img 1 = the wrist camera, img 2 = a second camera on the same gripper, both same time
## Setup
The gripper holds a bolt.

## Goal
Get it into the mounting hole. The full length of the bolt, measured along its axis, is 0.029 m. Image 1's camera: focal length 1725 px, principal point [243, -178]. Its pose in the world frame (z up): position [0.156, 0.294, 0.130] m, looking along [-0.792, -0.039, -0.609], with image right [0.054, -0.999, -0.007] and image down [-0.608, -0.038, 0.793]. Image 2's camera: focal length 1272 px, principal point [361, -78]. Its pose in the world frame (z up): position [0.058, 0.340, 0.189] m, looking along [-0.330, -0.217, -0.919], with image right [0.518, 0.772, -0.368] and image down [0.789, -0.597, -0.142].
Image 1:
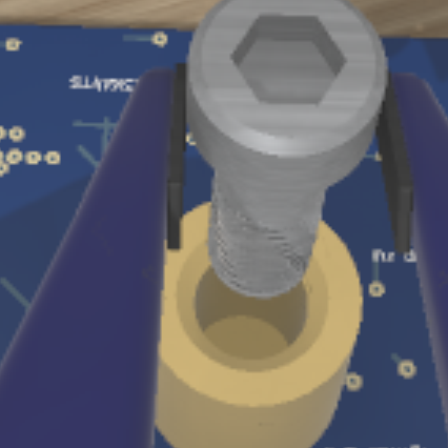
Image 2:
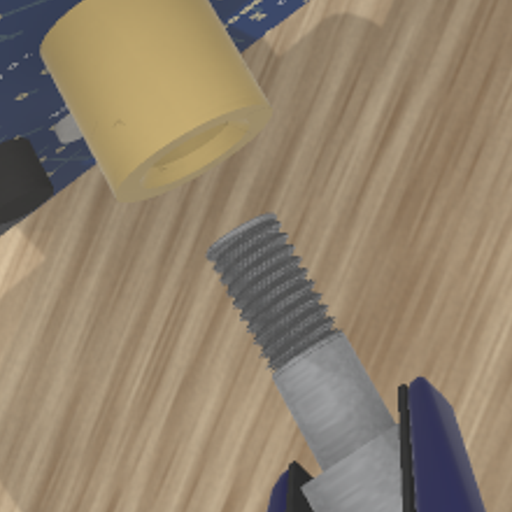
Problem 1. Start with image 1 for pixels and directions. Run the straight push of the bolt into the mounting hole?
Yes. It's lined up and straight, so push it straight in.
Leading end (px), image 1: [259, 249]
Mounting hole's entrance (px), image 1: [252, 296]
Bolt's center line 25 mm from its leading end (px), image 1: [284, 87]
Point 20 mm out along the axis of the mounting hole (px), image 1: [269, 184]
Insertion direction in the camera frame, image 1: [-0.05, 0.61, 0.79]
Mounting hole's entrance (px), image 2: [195, 154]
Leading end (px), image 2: [240, 233]
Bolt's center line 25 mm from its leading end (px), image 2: [375, 476]
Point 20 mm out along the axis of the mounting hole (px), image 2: [297, 336]
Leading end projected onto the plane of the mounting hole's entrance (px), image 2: [195, 154]
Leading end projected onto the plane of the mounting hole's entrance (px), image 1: [252, 296]
